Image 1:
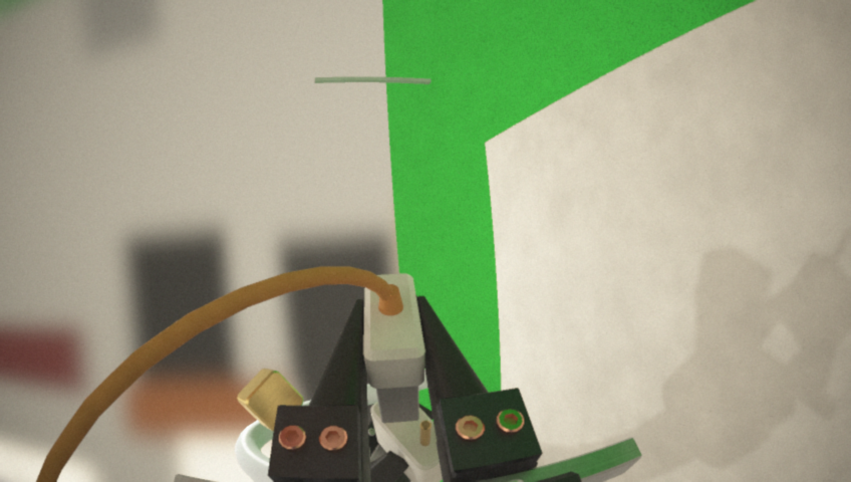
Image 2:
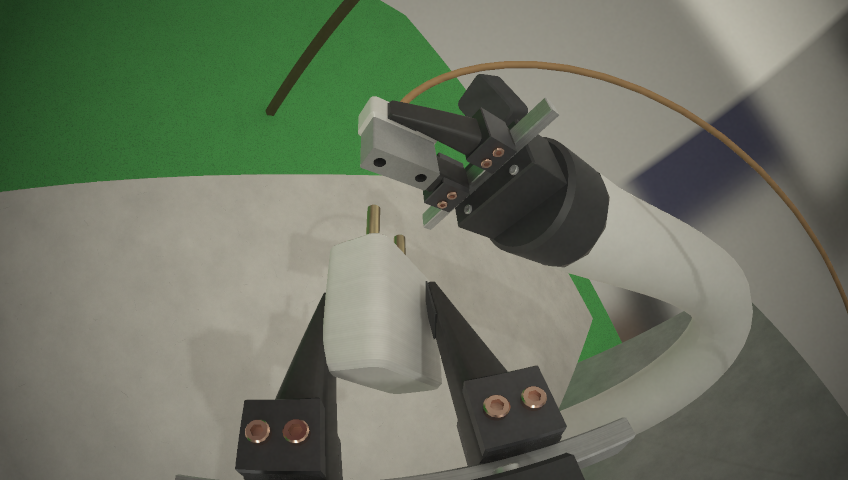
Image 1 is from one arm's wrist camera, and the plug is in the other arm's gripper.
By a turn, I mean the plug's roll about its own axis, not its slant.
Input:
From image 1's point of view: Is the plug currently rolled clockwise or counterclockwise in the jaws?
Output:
Clockwise
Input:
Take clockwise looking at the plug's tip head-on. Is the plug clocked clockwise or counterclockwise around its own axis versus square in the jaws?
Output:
Clockwise
